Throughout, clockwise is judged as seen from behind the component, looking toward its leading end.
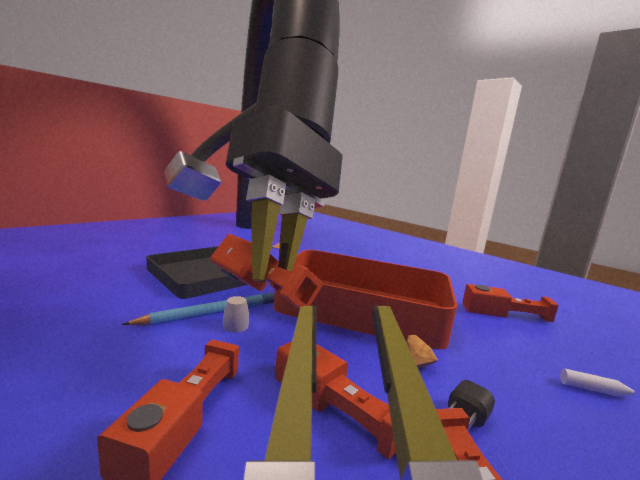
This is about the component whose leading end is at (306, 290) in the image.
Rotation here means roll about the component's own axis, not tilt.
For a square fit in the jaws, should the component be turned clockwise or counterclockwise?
clockwise
